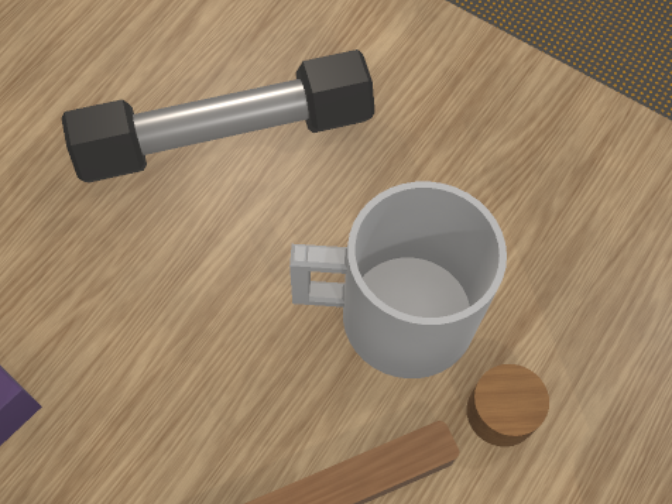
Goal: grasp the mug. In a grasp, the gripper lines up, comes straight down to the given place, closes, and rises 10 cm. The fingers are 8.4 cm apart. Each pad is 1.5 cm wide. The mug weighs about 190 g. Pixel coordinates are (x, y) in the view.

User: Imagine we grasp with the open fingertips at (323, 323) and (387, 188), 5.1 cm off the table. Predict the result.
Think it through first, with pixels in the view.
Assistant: Way in: clear.
The fingers overlap it by 3.2 cm from their tips.
Width at the pads: 5.2 cm
Once gripped, the pads press on it head-on.
Weight: about 190 g
Center of mass: (404, 289), 2.8 cm horizontally from the middle of where it's gripped
The pads can hold that.
Answer: It's held firmly, and lifts cleanly.
